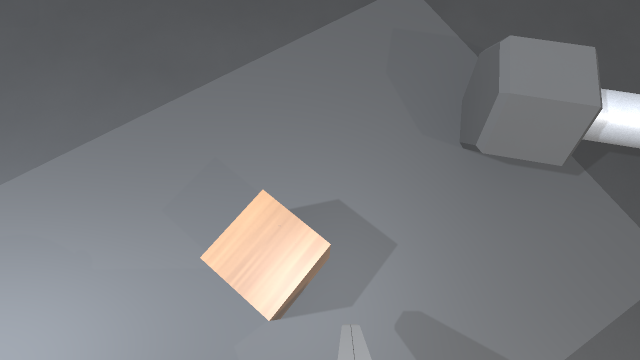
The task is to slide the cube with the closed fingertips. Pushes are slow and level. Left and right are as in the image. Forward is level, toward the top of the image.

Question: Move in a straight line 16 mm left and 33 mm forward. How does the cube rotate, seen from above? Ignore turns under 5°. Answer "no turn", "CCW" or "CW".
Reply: CCW

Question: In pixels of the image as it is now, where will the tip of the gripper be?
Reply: [307, 243]

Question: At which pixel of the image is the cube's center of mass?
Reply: [272, 257]

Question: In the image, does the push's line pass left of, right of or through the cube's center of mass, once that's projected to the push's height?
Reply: Right of it

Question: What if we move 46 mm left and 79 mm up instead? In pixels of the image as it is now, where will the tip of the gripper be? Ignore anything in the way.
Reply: [112, 354]
